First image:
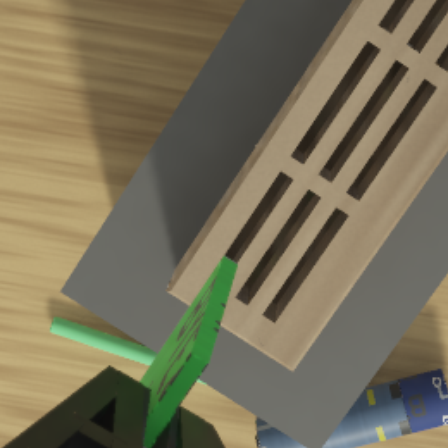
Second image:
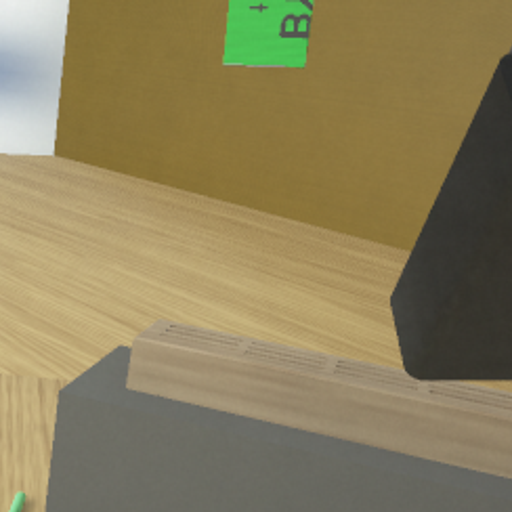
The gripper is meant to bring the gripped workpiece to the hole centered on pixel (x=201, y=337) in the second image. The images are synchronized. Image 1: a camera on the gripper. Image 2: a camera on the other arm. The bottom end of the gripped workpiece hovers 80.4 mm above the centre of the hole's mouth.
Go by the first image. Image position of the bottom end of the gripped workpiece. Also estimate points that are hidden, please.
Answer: (180, 334)
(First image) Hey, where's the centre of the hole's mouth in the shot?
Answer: (277, 248)
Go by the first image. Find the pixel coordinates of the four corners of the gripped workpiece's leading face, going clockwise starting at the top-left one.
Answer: (224, 254), (238, 263), (139, 410), (125, 402)
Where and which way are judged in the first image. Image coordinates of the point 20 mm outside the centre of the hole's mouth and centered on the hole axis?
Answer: (274, 275)
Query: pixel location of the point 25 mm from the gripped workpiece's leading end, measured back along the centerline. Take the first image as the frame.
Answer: (149, 418)
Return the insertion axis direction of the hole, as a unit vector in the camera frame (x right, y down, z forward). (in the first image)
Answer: [0.06, -0.25, 0.97]
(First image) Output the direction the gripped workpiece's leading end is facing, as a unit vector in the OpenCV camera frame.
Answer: [0.10, -0.32, 0.94]
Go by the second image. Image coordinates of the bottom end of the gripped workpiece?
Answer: (263, 66)
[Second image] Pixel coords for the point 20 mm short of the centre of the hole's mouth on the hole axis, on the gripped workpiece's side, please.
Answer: (213, 276)
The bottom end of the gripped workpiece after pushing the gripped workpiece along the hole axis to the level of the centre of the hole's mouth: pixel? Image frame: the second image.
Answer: (213, 329)
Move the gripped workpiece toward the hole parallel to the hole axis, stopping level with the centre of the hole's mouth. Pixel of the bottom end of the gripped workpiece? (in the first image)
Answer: (222, 206)
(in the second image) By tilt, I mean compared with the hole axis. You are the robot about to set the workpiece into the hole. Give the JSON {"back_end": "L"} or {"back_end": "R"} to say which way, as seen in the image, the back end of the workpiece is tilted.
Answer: {"back_end": "L"}
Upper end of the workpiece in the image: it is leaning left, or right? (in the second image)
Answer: left
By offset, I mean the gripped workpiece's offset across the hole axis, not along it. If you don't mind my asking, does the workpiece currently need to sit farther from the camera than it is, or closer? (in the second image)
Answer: closer
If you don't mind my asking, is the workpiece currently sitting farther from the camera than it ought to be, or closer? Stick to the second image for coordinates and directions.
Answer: farther
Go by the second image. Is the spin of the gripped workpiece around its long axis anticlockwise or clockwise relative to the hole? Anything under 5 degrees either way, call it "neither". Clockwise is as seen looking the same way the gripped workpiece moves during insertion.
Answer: neither
